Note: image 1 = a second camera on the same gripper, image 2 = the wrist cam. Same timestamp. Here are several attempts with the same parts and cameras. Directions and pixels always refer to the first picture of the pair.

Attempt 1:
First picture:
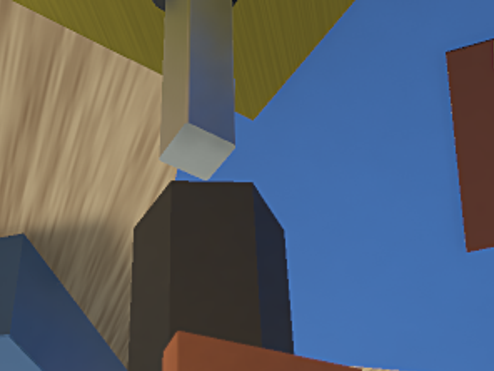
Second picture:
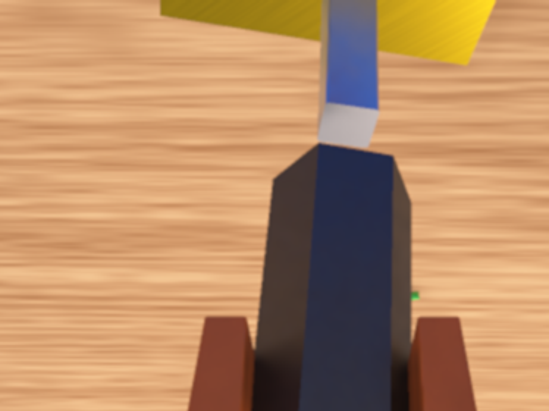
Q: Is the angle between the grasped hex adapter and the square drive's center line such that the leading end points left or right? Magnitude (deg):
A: Left, 1°
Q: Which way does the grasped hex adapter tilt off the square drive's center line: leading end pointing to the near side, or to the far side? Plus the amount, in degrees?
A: Far side, 2°
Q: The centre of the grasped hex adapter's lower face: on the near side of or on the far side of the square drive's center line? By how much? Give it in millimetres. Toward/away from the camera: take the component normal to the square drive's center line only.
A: 0.0 mm
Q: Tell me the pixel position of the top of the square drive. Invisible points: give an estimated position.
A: (197, 152)
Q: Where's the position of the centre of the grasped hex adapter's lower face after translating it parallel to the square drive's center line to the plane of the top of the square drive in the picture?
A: (209, 153)

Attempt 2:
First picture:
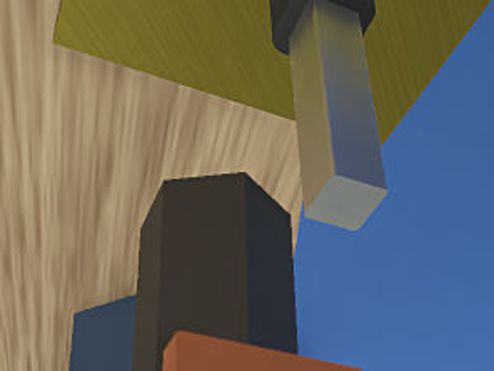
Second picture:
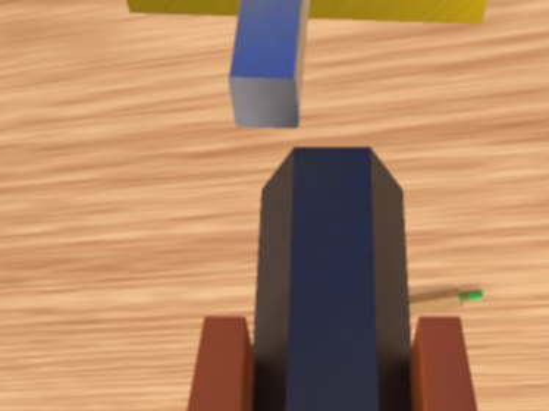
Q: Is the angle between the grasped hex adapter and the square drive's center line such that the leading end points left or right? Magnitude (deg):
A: Right, 1°
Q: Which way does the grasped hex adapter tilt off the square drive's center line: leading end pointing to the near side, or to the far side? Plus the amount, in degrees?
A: Near side, 2°
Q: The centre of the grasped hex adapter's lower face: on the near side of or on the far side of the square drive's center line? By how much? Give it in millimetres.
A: Far side, 0.3 mm
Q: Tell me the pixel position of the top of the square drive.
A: (345, 204)
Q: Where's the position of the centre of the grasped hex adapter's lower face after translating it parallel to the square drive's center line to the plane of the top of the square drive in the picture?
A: (214, 217)

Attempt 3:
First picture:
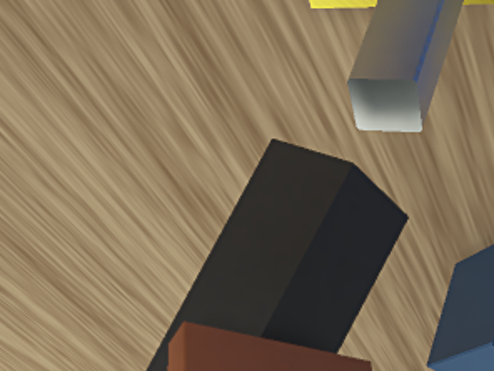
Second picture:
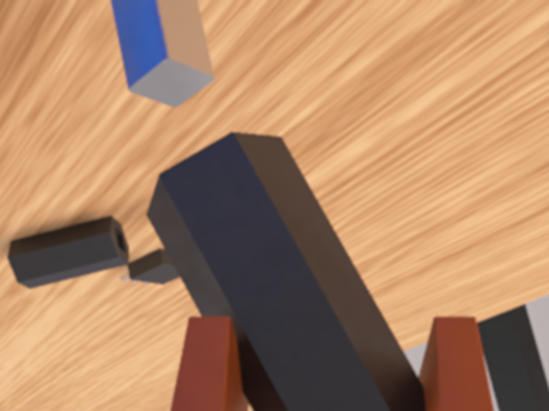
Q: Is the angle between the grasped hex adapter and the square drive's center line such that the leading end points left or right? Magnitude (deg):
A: Right, 8°
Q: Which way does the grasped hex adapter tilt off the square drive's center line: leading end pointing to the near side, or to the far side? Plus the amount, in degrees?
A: Near side, 15°
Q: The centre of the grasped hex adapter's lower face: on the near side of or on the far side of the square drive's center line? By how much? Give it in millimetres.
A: Far side, 2.2 mm
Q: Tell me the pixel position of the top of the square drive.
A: (385, 106)
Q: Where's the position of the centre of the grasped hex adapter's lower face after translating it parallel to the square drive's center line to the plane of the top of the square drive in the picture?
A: (360, 109)
